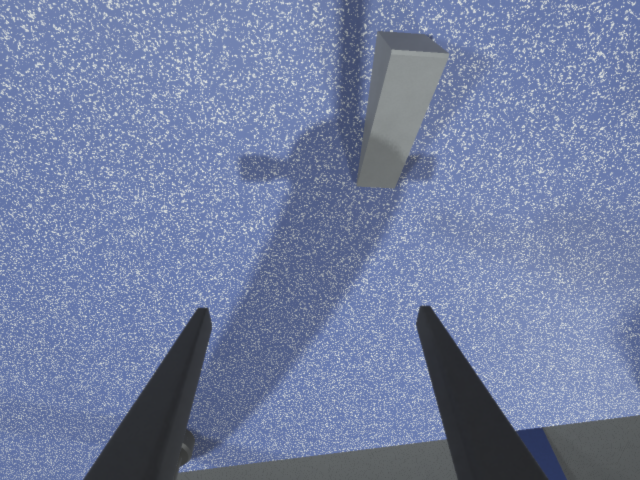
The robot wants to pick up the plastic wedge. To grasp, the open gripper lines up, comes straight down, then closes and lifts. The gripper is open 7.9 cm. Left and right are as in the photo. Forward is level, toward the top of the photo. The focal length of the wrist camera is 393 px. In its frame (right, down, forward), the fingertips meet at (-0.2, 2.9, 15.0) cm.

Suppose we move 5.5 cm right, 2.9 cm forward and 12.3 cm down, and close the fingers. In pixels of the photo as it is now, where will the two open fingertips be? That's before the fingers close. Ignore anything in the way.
(338, 122) and (472, 122)

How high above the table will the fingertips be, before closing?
1.9 cm

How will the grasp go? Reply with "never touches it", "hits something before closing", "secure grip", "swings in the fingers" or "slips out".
secure grip

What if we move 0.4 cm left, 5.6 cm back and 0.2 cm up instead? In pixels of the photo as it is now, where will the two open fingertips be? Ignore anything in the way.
(219, 403) and (391, 401)

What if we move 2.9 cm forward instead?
(196, 258) and (430, 256)

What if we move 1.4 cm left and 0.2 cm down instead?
(173, 314) and (379, 312)

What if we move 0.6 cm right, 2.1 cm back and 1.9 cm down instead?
(239, 316) and (414, 314)

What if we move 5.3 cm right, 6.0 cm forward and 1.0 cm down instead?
(355, 156) and (608, 156)

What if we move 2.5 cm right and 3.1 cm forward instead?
(271, 252) and (506, 251)

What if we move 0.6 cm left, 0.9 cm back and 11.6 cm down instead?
(240, 187) and (366, 186)

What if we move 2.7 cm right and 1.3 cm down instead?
(282, 291) and (475, 289)
